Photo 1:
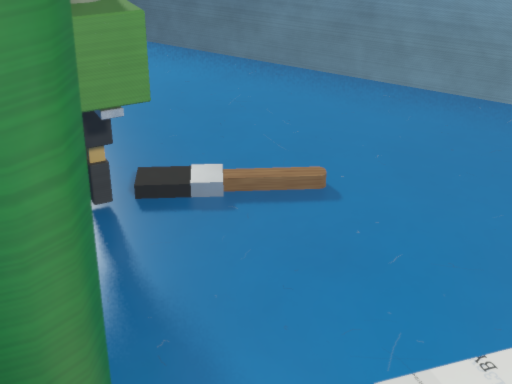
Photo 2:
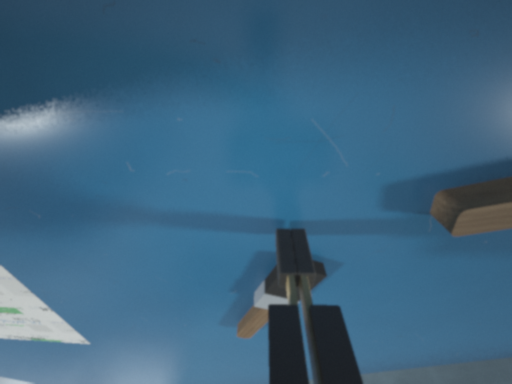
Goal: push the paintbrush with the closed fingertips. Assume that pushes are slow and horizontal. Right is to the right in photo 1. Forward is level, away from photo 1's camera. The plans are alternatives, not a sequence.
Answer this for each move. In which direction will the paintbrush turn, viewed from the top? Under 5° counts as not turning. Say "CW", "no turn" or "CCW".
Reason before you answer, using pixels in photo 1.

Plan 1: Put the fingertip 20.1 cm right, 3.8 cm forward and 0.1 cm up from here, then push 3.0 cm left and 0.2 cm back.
Center of mass: (219, 180)
Path: (350, 175) to (315, 176)
Looking along the push, its line passes 0.3 cm left of the center of mass.
That leaves almost no lever to turn it.
Answer: no turn

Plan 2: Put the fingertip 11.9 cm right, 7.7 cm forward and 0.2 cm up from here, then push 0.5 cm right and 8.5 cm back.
Center of mass: (219, 180)
Path: (252, 156) to (258, 200)
Looking along the push, its line passes 3.0 cm left of the center of mass.
Pushing on the left turns it clockwise.
Answer: CW

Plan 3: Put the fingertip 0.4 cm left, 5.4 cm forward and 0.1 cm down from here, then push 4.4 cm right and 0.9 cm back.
Center of mass: (219, 180)
Path: (108, 170) to (158, 175)
The line of the push goes through the center of mass.
That leaves almost no lever to turn it.
Answer: no turn

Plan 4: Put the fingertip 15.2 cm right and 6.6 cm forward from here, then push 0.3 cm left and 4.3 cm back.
Center of mass: (219, 180)
Path: (290, 163) to (288, 185)
Looking along the push, its line passes 5.7 cm left of the center of mass.
Pushing on the left turns it clockwise.
Answer: CW

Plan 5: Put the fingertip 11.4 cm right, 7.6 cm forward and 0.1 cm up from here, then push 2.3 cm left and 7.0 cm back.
Center of mass: (219, 180)
Path: (246, 158) to (217, 193)
Looking along the push, its line passes 0.8 cm left of the center of mass.
Pushing on the left turns it clockwise.
Answer: CW

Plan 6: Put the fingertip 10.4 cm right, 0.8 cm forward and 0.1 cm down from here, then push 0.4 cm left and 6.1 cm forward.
Center of mass: (219, 180)
Path: (232, 194) to (230, 162)
Looking along the push, its line passes 1.0 cm right of the center of mass.
Pushing on the right turns it counterclockwise.
Answer: CCW
